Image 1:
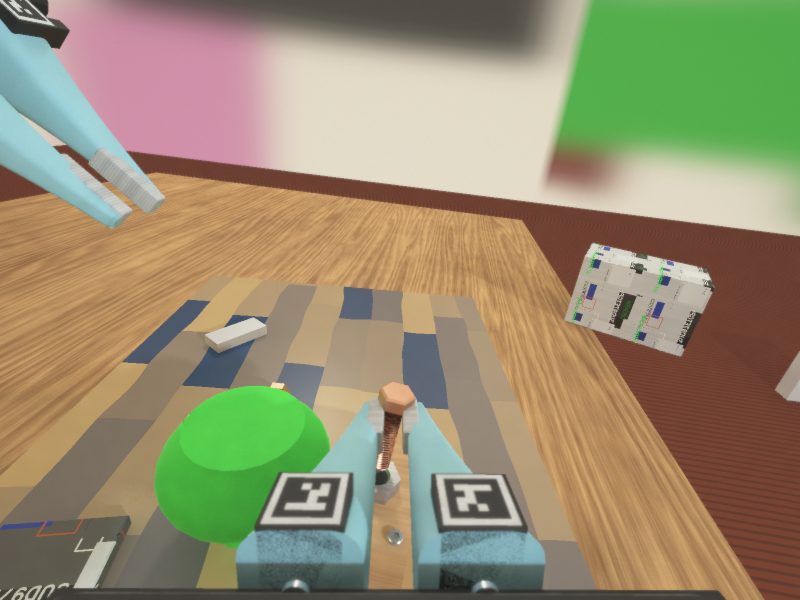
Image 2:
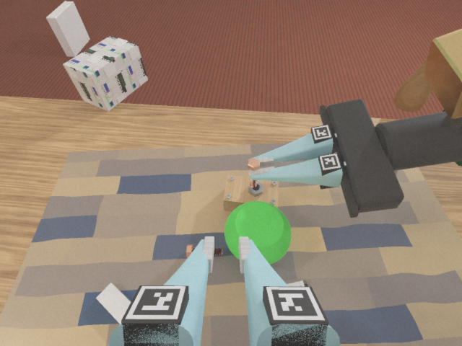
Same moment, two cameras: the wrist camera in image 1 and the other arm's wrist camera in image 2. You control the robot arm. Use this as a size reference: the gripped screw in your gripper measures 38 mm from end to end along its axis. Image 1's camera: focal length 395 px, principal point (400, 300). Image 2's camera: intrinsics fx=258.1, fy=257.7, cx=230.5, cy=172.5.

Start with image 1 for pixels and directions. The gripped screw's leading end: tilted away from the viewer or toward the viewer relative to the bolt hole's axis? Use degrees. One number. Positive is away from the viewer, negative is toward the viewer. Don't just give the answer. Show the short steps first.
If it were straight, the gripped screw would be seen about 42° from end-on
It's seen about 45° from end-on
Its top leans 45 - 42 = 3° away from the viewer, so its leading end points toward the viewer
So: -3
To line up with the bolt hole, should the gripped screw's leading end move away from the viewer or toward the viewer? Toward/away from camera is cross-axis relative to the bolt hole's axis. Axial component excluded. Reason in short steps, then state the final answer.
Image 1: leading end at (380, 463), bolt hole at (378, 475)
Image 2: leading end at (253, 185), bolt hole at (255, 187)
Let g be the gap along the axis, d the offset away from image 1's camera, and s the offset to the right in image 1
s ≈ 0.3 mm
In image 1 it looks 4.5 mm out along the axis: 0.65 g + 0.76 d = 4.5
In image 2 it looks -3.2 mm across the axis (right is positive): -0.99 d - 0.16 s = -3.2
Solving: g = 3.2 mm, d = 3.2 mm
So: toward
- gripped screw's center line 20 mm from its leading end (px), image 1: (389, 427)
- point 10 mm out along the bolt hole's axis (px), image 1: (380, 457)
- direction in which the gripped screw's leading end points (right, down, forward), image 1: [-0.20, 0.90, 0.39]
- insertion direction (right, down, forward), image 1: [-0.10, 0.90, 0.43]
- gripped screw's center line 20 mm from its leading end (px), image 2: (253, 173)
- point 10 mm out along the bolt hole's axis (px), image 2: (256, 182)
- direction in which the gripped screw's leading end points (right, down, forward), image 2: [0.05, 0.67, 0.74]
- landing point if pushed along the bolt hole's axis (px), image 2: (253, 186)
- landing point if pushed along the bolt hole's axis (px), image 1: (379, 468)
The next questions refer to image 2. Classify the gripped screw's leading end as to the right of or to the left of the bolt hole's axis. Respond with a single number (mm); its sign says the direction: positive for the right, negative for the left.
-3.2
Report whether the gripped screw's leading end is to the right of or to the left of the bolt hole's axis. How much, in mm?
left, 3.2 mm
